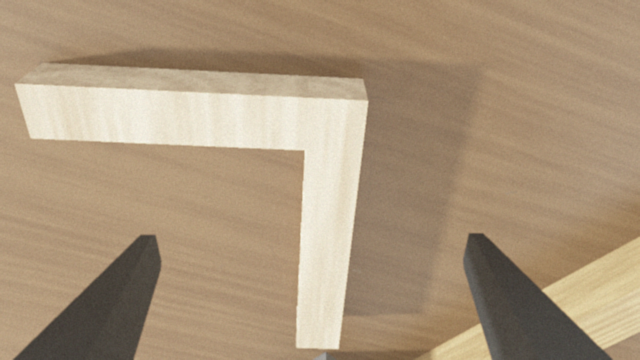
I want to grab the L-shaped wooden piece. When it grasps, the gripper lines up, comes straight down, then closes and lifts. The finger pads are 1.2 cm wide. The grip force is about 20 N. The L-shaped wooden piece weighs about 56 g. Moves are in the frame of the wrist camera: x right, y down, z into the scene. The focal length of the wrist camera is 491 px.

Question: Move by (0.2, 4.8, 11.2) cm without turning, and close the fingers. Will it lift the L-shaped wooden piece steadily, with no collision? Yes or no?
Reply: Yes
